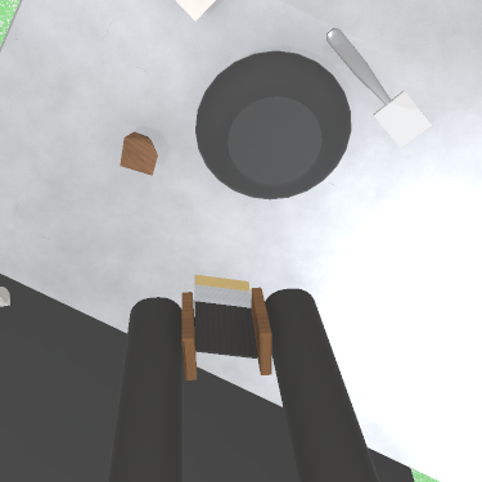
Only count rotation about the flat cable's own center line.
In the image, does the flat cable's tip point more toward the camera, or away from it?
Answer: away
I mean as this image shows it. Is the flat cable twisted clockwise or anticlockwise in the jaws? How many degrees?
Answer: 12 degrees clockwise
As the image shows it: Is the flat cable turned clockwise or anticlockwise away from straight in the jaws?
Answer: clockwise
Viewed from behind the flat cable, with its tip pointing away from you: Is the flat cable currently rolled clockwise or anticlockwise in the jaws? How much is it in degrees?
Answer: 12 degrees clockwise
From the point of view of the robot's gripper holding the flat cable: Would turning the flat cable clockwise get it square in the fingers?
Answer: no
